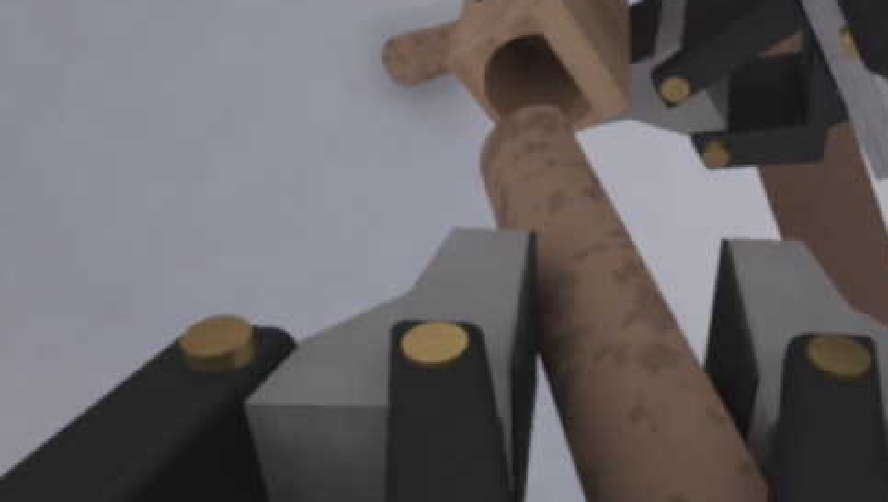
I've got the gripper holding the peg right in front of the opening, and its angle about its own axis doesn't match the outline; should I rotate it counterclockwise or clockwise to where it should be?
Rotate it 18° counterclockwise.

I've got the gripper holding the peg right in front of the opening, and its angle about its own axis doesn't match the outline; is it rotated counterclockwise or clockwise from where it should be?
It's rotated 18° clockwise from where it should be.

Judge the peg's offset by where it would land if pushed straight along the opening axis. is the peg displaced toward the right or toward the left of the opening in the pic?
toward the right

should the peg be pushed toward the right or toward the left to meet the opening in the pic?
toward the left

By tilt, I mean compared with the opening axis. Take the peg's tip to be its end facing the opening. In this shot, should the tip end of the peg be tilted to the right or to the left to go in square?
It should be tilted to the right.

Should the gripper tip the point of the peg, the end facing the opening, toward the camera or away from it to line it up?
Toward the camera

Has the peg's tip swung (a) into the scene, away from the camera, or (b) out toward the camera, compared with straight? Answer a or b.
a

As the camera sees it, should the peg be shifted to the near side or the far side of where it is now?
the near side
